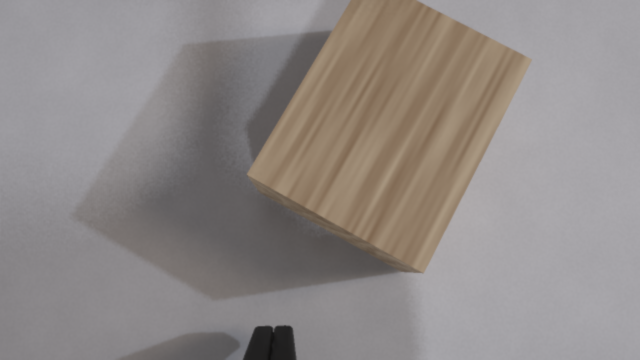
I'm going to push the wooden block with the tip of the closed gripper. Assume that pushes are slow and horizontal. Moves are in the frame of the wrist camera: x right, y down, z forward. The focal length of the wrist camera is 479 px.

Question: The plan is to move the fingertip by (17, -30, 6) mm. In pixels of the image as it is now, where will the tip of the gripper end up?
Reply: (342, 210)

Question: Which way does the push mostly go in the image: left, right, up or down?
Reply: up

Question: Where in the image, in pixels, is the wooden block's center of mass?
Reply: (384, 131)

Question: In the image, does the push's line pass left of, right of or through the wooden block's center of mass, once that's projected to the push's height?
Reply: Through it

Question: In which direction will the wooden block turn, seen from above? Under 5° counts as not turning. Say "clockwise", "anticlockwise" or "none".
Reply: none
